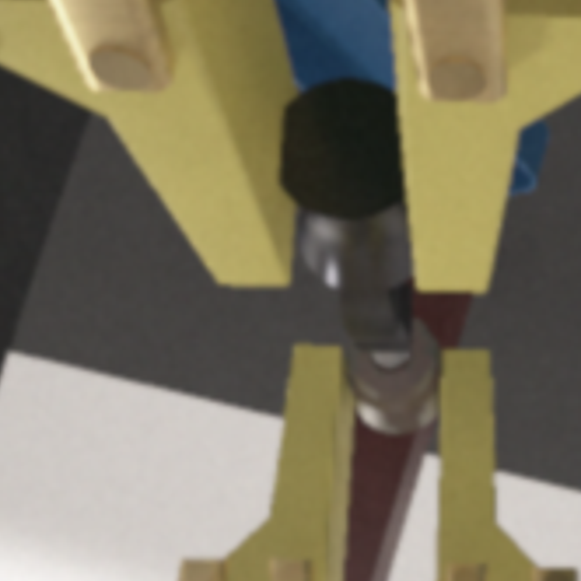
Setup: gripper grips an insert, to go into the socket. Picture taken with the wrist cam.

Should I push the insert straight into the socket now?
Yes. It's lined up and straight, so guide it straight in.

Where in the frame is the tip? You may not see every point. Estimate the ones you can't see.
[390, 348]

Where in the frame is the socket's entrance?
[390, 351]

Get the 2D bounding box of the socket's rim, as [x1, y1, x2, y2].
[368, 330, 412, 372]

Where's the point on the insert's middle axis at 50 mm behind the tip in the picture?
[362, 213]

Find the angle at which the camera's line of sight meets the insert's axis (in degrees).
20.2°

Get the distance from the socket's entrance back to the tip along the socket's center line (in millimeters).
1 mm

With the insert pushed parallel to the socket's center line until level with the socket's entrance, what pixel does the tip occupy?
[390, 350]

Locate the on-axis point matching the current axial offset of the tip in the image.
[390, 350]
